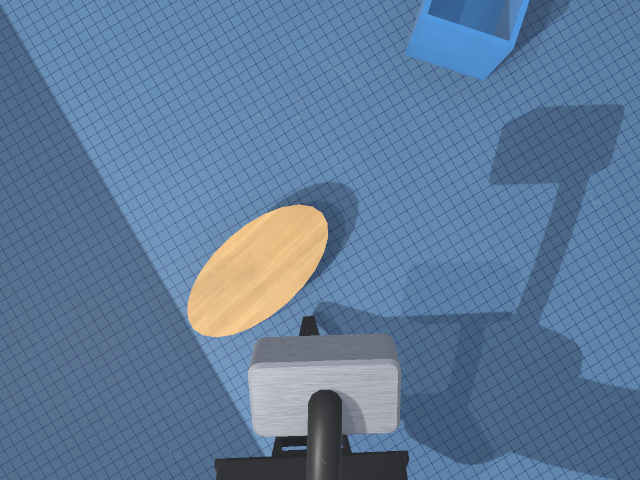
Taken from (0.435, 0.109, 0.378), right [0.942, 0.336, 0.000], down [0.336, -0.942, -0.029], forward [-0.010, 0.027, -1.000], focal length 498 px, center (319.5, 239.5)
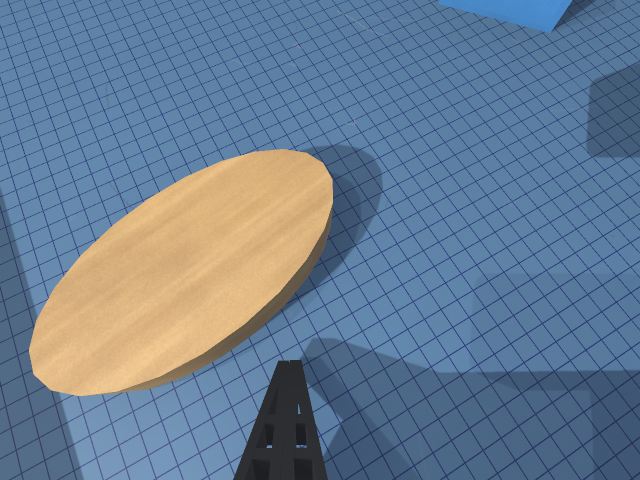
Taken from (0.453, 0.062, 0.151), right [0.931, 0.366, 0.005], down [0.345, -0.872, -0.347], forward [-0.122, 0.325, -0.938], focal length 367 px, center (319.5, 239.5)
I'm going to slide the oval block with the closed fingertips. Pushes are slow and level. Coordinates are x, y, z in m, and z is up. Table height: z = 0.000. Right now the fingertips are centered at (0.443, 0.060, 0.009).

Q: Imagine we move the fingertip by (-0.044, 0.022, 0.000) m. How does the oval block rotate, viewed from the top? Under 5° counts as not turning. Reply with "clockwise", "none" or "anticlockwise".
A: none
